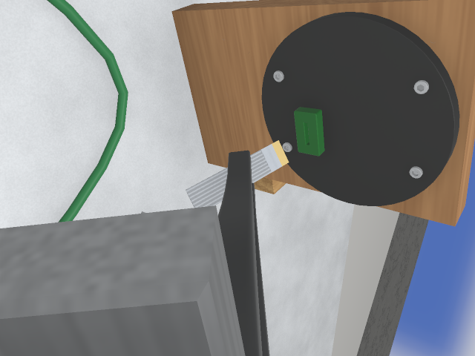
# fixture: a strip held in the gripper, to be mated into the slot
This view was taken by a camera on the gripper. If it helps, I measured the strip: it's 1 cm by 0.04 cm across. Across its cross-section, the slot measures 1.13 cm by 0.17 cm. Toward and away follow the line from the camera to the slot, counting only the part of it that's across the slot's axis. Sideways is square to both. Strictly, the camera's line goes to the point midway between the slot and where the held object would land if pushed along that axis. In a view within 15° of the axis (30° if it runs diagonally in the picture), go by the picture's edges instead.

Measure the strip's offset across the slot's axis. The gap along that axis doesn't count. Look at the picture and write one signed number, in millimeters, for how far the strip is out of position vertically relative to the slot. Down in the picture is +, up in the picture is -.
-1 mm
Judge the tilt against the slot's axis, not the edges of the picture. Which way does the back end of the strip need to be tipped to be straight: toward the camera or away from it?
The back end needs to be tipped toward the camera.
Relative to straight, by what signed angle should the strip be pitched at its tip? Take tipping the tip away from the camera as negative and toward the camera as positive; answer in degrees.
-7°
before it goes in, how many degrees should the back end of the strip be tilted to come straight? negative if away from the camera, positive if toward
+7°
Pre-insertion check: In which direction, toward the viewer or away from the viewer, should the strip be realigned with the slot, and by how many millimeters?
Away from the viewer, 5 mm
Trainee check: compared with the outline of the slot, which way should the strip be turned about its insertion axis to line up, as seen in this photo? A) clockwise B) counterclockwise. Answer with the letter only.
A
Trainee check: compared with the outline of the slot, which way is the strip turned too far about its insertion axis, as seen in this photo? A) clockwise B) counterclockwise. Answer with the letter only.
B
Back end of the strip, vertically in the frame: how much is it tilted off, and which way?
9°, up
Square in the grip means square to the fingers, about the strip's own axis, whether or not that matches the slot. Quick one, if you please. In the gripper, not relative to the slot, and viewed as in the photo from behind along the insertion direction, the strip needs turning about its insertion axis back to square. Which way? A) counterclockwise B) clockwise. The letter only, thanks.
B
